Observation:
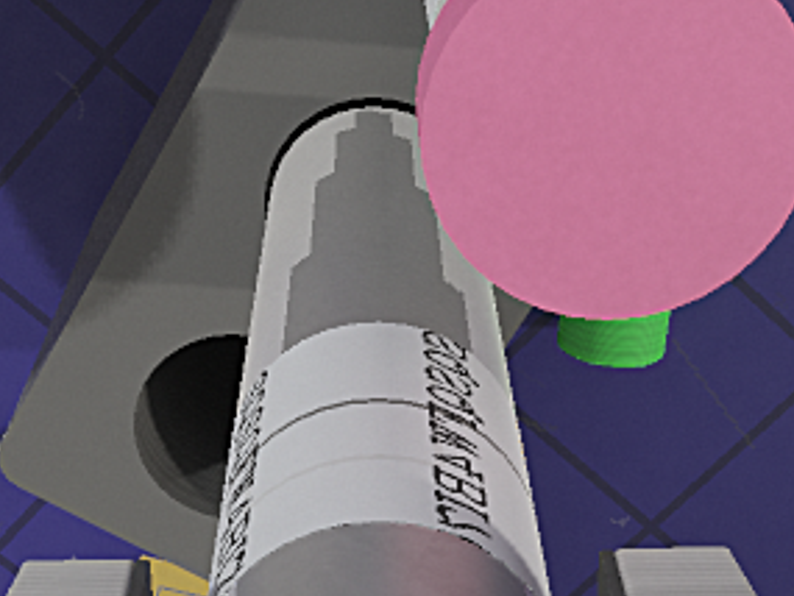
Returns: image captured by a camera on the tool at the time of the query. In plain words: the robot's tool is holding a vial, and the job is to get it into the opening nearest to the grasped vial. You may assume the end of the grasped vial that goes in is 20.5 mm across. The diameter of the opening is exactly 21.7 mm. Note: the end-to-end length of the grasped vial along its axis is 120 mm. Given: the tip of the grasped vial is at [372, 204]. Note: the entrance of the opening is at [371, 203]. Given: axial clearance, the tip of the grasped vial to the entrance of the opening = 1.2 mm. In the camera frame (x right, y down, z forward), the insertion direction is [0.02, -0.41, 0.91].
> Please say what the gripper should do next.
It's lined up and straight, so push it straight in.
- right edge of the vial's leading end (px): [464, 201]
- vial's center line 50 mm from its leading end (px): [375, 404]
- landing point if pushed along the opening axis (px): [372, 201]
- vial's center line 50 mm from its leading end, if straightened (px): [379, 403]
